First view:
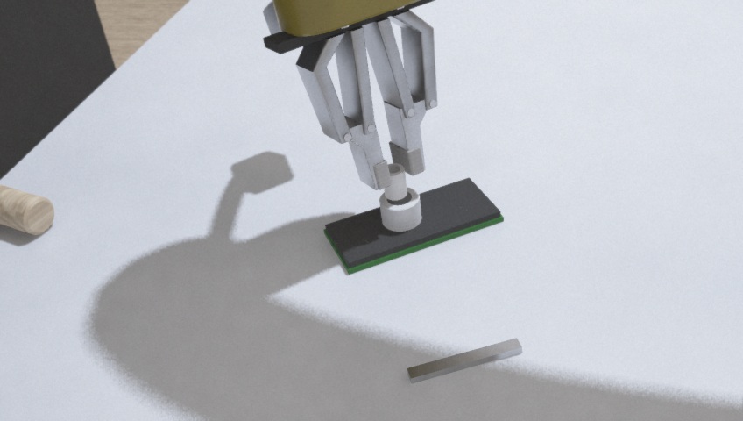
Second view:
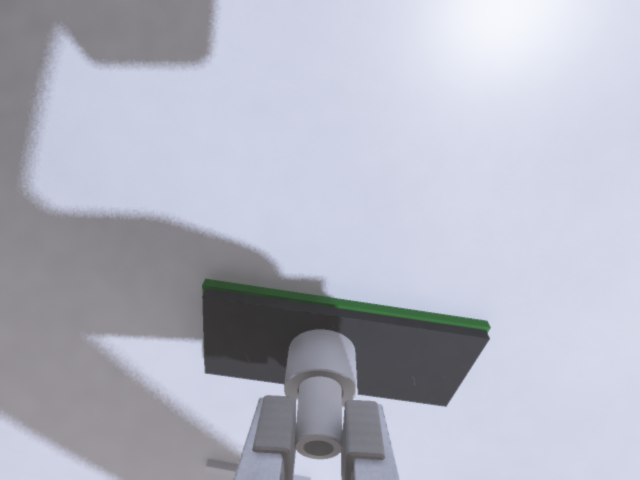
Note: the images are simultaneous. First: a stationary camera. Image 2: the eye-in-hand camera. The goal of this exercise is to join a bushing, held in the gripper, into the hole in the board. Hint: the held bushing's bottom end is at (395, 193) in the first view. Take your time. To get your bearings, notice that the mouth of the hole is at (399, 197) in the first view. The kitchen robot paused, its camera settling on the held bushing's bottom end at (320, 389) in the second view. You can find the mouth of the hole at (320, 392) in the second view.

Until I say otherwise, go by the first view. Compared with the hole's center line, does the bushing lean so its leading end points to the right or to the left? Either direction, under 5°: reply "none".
none
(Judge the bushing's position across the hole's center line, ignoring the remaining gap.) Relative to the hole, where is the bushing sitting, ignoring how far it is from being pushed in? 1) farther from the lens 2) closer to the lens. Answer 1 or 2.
1
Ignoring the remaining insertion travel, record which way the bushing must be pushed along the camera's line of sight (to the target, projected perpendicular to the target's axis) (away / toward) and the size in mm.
Toward, 3.1 mm
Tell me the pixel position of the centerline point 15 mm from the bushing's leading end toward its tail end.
(393, 173)
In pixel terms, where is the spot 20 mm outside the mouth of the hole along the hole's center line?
(395, 170)
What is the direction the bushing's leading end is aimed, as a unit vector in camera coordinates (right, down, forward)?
[0.11, 0.81, 0.58]
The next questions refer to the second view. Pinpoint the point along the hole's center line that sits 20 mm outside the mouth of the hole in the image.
(317, 458)
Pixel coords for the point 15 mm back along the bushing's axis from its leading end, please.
(318, 437)
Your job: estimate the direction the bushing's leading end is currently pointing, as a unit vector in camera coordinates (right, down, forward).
[0.04, -0.55, 0.83]
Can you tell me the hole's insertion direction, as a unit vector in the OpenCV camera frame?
[0.05, -0.55, 0.84]
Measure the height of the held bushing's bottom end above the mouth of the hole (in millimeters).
1.1 mm
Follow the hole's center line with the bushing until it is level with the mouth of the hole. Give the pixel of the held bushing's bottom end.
(320, 386)
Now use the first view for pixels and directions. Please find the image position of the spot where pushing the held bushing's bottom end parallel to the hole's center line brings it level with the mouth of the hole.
(396, 195)
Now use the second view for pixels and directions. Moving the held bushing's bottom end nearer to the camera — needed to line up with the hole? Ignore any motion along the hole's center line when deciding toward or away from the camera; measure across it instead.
No
